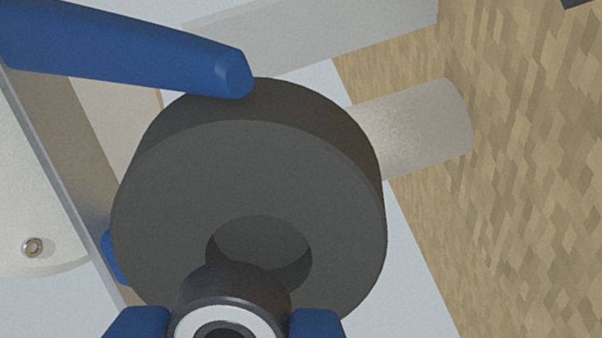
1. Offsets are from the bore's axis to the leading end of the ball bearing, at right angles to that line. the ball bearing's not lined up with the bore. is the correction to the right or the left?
to the right
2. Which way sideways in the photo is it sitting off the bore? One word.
left
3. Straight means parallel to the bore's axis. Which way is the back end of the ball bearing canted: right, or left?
It's canted left.
